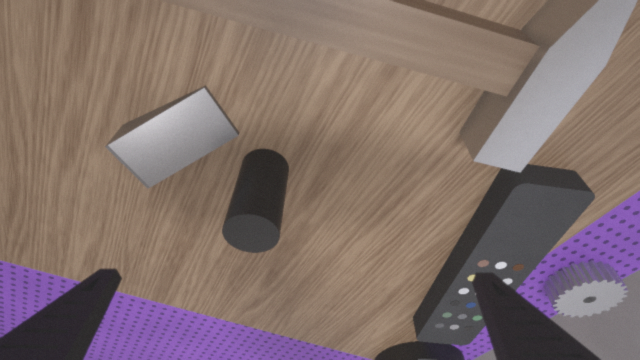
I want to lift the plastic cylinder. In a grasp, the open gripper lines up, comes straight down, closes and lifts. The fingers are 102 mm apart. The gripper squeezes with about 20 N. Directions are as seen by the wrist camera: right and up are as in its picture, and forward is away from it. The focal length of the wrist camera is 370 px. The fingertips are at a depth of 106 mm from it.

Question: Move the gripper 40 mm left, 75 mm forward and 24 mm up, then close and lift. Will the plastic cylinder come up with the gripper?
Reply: No.
